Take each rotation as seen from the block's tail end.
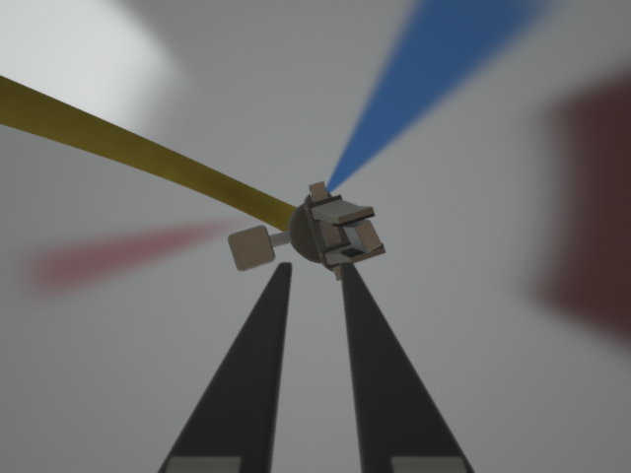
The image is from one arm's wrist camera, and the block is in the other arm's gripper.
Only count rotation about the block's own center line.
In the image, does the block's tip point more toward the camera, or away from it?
toward

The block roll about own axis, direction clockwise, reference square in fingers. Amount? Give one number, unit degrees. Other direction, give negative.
10
